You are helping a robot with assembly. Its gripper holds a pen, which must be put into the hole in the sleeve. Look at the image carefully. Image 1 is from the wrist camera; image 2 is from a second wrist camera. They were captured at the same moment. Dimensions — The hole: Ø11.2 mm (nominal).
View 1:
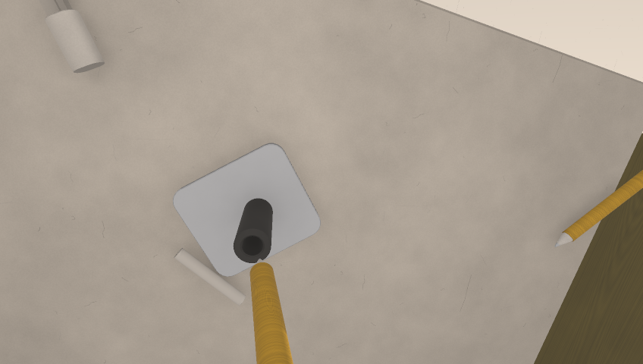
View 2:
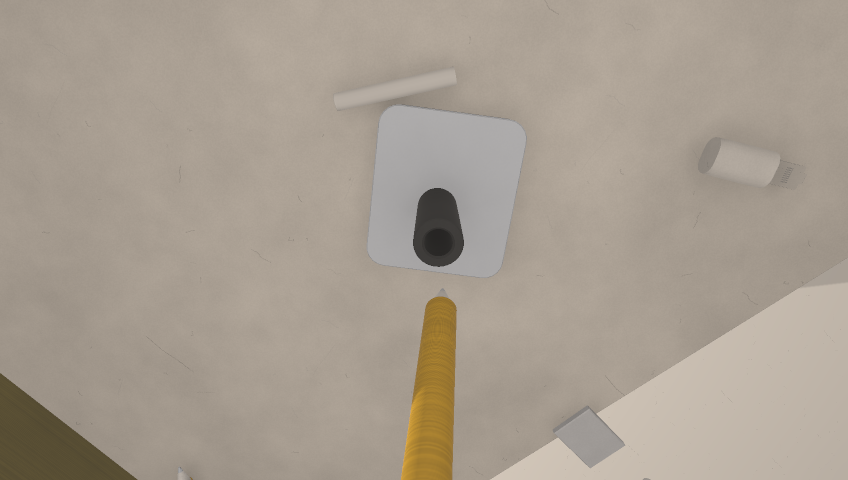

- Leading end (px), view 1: (259, 259)
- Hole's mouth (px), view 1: (252, 246)
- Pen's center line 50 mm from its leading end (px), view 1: (269, 328)
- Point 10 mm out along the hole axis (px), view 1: (250, 254)
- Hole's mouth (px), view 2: (438, 243)
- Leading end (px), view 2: (442, 289)
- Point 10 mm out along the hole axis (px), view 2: (438, 252)
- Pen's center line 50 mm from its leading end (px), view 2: (433, 395)
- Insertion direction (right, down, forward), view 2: [0.02, -0.31, 0.95]
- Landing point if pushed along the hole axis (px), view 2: (441, 261)
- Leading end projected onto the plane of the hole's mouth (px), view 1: (262, 236)

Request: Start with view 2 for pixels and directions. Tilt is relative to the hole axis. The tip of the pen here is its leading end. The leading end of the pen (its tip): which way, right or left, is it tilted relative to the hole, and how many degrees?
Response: Right, 4°

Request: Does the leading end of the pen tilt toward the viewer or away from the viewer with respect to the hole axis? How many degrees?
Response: Toward, 5°

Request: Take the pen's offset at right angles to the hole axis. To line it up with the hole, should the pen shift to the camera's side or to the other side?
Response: the camera's side

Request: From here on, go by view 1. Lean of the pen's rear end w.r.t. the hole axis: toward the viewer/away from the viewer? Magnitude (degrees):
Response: Toward, 1°

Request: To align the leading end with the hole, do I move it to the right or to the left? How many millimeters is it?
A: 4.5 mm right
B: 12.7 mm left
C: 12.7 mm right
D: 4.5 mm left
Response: D

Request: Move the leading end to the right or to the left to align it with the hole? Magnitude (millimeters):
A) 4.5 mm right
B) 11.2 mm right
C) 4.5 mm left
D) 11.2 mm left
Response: C
